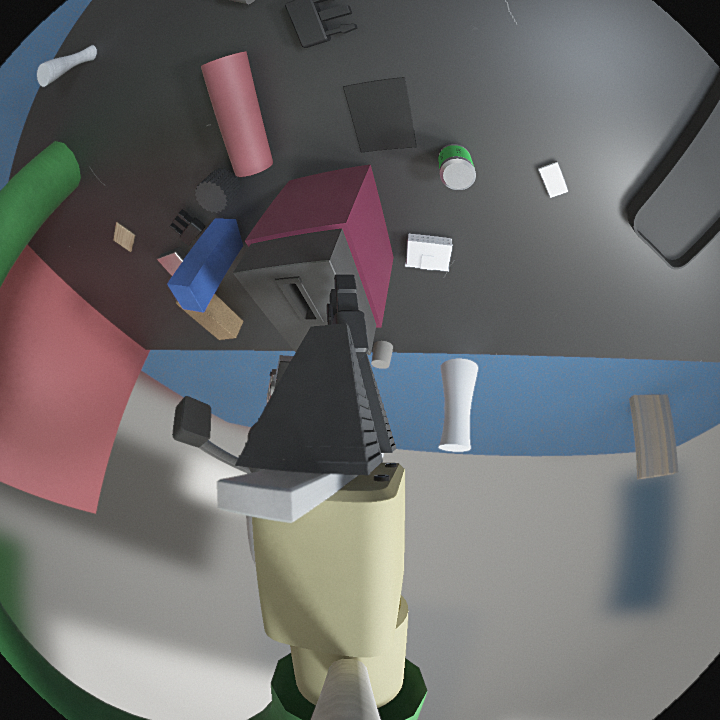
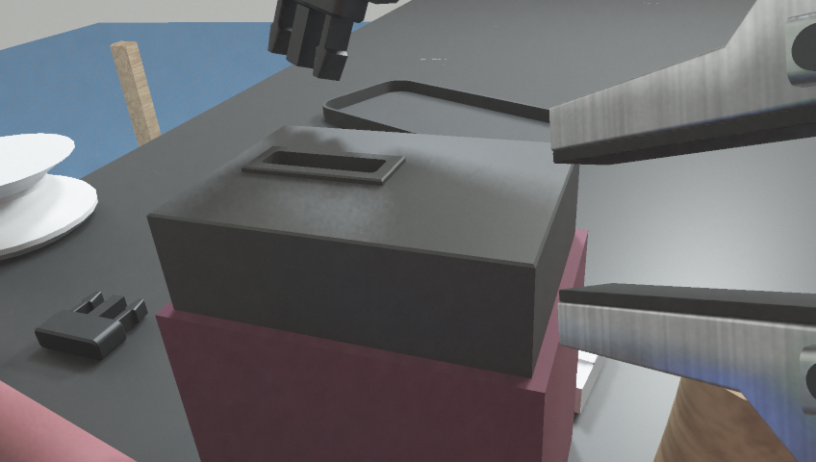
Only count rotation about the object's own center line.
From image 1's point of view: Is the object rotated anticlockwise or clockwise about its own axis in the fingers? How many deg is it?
Clockwise, 24°
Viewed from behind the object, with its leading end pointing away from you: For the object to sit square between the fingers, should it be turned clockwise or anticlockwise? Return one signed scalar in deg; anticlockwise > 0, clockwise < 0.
+24
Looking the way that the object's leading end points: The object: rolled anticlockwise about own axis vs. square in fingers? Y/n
No
